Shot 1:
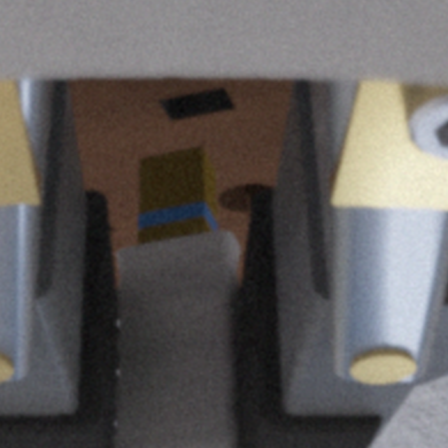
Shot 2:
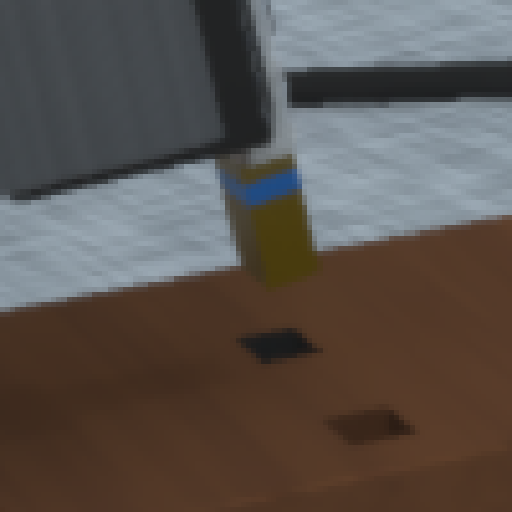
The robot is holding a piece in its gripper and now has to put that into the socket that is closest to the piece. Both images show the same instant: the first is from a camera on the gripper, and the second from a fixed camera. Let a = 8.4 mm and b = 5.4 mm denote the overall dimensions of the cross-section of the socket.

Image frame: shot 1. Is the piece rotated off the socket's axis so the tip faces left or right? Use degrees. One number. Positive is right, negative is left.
2.3
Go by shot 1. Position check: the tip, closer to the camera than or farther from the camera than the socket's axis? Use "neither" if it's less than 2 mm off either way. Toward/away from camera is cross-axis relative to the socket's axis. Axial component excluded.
neither
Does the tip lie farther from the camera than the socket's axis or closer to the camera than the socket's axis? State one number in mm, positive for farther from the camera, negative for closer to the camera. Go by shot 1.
0.7
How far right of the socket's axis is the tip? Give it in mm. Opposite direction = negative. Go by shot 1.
-2.7
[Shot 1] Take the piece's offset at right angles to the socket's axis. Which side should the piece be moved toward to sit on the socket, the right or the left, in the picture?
right
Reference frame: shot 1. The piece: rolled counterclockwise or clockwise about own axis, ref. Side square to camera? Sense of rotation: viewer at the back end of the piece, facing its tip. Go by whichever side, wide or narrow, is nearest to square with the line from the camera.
Counterclockwise
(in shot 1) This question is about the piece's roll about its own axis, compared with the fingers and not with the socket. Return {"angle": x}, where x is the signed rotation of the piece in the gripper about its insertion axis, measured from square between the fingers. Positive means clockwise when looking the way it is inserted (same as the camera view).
{"angle": -19.2}
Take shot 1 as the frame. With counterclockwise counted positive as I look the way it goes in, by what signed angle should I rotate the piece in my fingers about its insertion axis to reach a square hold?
-19.2°
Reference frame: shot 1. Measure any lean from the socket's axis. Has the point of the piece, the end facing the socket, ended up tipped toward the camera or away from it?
Away from it
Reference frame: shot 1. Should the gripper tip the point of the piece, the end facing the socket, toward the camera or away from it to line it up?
Toward the camera
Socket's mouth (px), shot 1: [197, 104]
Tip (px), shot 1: [177, 163]
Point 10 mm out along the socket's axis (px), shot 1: [201, 175]
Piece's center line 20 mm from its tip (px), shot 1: [178, 309]
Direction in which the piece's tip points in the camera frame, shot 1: [0.00, -0.94, 0.35]
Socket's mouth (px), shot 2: [278, 345]
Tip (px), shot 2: [280, 271]
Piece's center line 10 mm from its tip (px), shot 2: [256, 167]
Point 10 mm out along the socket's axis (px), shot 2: [270, 238]
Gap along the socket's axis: 7.7 mm
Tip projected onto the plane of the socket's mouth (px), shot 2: [287, 354]
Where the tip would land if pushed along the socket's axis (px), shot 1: [174, 108]
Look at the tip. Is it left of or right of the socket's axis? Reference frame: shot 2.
Right
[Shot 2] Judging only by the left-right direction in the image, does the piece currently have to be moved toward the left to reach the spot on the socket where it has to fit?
Yes
